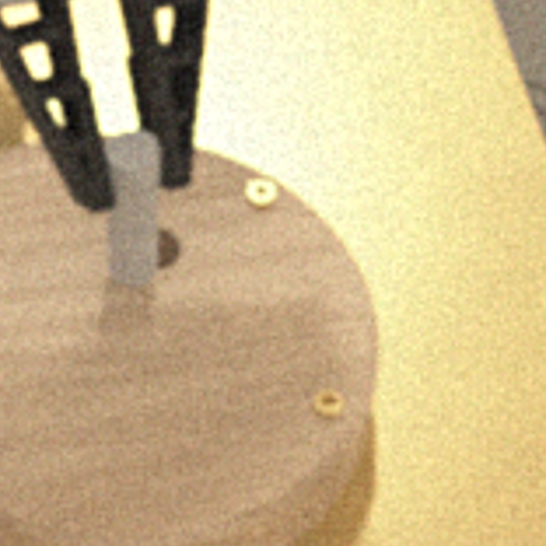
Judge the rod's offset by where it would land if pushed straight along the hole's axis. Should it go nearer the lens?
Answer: No
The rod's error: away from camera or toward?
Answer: Toward the camera.
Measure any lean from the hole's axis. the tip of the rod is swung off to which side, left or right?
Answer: right
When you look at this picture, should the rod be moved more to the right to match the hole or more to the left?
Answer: right
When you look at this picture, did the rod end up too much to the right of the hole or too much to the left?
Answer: left
